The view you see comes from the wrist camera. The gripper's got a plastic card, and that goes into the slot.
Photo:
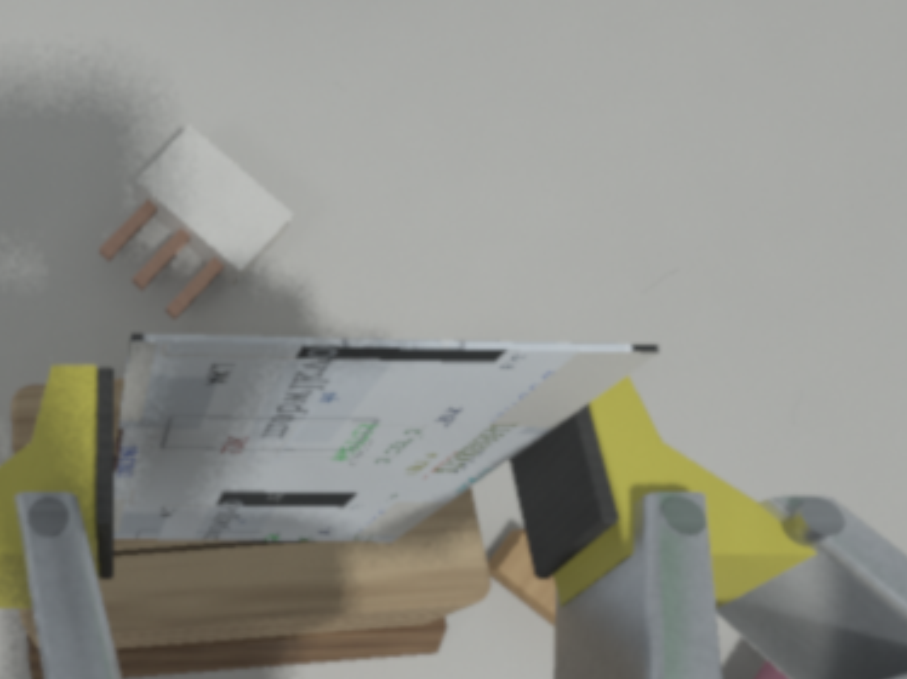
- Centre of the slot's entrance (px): x=195, y=547
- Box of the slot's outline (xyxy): [74, 535, 315, 559]
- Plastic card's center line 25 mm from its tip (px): x=276, y=502
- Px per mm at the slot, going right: 4.6
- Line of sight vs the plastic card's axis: 17 deg

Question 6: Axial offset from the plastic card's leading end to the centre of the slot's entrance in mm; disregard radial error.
Can't tell exactly when looking along the axis: about 15 to 37 mm. A side view would settle it.
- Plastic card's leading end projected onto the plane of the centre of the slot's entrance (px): x=229, y=567
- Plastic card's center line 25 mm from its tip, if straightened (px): x=271, y=504

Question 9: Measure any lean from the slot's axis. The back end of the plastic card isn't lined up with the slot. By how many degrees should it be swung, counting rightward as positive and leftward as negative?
-2°

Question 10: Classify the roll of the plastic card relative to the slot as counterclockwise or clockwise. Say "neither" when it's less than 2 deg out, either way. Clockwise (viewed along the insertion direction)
Clockwise

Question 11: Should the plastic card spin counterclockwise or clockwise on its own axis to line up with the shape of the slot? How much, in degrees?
5 deg counterclockwise

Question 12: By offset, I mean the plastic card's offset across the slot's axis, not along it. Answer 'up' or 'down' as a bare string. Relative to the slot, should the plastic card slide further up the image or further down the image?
up

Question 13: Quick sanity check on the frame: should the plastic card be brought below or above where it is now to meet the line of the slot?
Above

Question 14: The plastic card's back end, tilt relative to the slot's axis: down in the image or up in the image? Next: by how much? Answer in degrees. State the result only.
1 deg up
